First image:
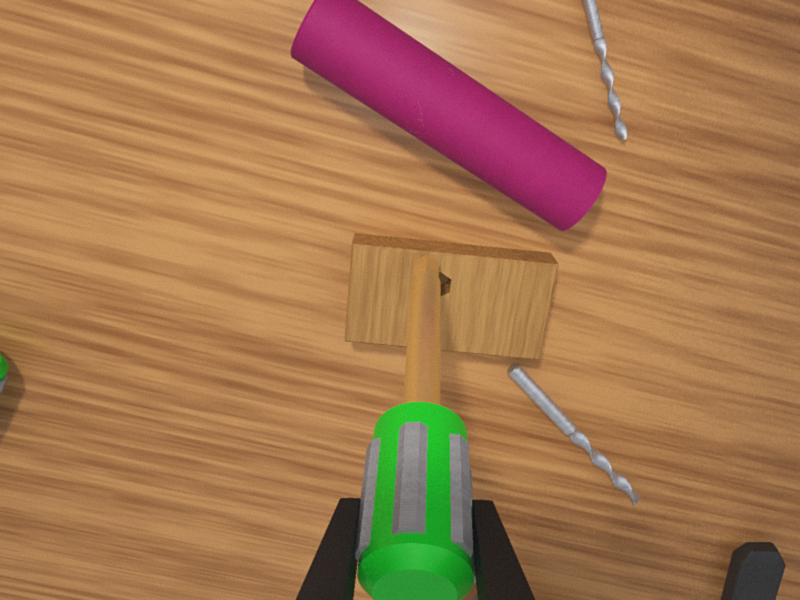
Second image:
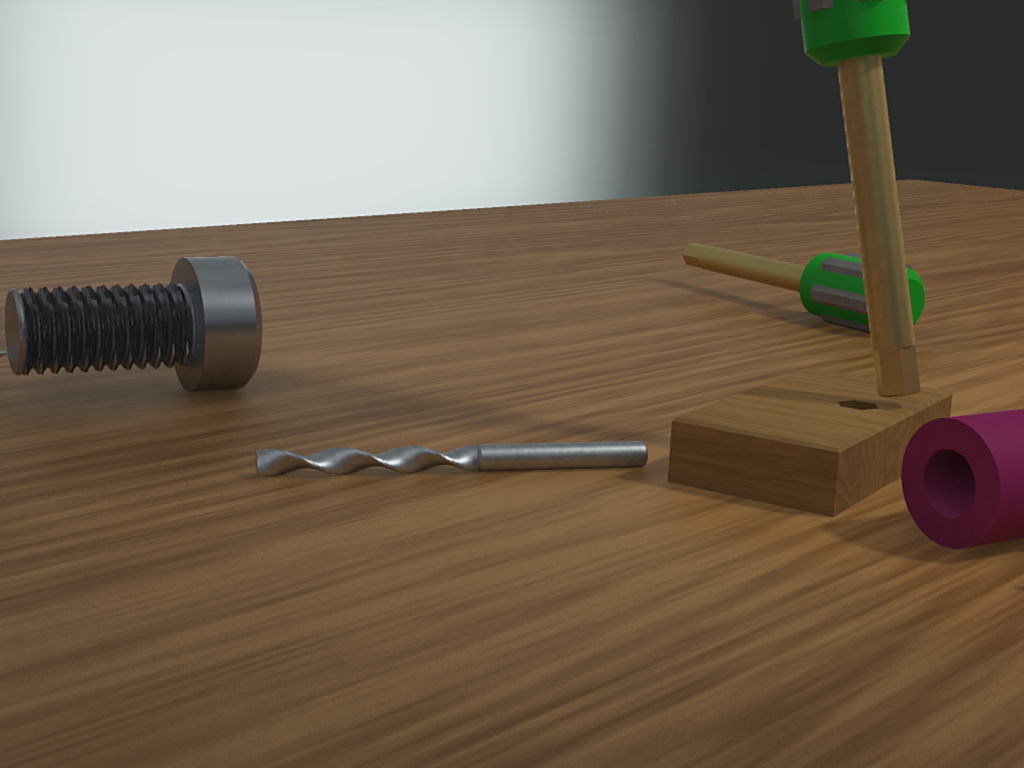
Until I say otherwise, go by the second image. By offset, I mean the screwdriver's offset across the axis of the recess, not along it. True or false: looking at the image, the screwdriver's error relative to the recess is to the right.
True
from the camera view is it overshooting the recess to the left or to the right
to the right
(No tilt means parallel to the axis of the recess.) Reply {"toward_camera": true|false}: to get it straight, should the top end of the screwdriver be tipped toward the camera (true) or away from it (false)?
{"toward_camera": true}
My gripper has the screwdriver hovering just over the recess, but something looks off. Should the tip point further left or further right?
Further left.
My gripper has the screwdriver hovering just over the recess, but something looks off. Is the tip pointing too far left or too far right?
Too far right.
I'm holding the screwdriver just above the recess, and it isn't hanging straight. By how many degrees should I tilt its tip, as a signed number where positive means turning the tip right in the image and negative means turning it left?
-12.3°
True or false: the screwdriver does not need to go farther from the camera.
True
